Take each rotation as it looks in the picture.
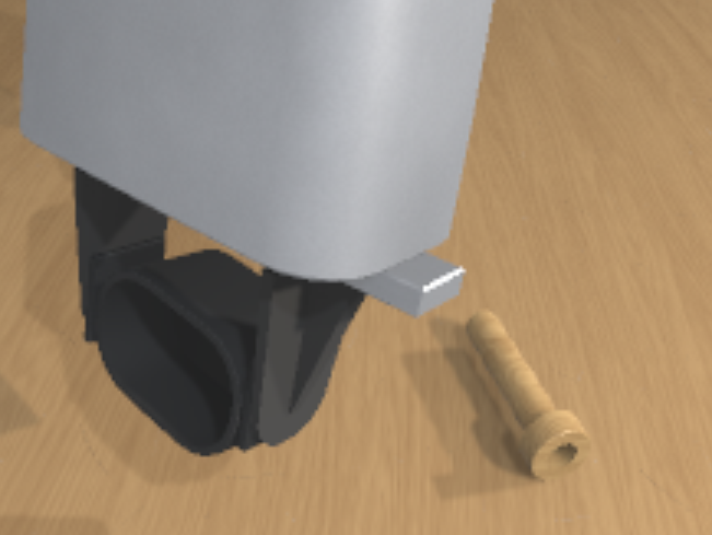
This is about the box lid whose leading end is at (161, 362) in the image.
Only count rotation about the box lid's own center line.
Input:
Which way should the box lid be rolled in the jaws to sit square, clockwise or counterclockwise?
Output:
Counterclockwise
